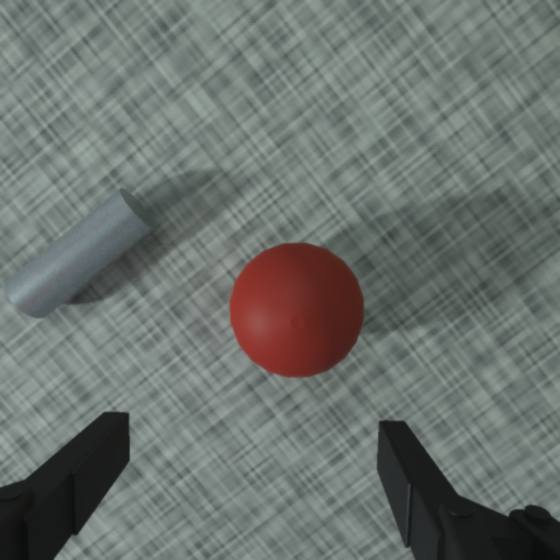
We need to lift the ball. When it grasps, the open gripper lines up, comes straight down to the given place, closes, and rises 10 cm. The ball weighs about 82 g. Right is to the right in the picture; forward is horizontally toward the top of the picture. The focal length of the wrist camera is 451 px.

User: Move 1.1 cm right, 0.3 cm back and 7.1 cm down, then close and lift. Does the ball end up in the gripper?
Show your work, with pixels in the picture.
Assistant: Open fingertips: (206, 375) and (371, 379)
Their height above the table: 4.0 cm
Way in: clear.
The fingers overlap it by 1.3 cm from their tips.
They meet a corner or a slope.
That's too steep for friction to hold.
Answer: No
